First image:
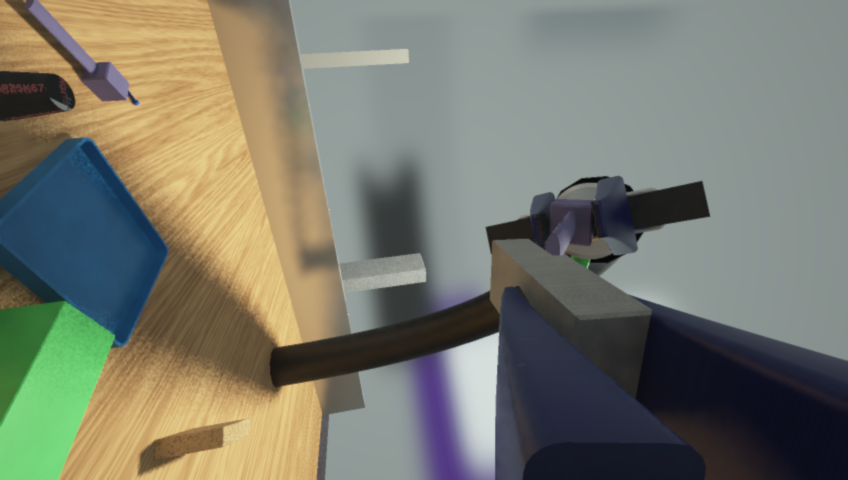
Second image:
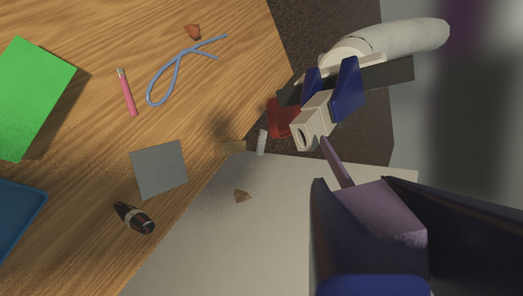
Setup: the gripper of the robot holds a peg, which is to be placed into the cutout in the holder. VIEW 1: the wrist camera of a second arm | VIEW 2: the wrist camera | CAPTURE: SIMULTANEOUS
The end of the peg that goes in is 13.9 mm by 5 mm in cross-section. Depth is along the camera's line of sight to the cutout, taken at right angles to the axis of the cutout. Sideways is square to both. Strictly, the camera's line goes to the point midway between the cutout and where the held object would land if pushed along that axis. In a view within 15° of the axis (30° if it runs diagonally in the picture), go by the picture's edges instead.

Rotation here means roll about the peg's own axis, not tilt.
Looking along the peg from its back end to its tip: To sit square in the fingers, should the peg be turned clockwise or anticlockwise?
clockwise
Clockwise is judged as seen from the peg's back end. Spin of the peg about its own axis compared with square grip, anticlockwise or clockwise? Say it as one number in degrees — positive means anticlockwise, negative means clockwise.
16
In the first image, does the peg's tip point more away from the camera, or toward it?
toward
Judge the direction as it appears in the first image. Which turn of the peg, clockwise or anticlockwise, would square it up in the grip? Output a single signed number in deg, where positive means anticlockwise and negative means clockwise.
16
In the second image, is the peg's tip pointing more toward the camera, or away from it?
away
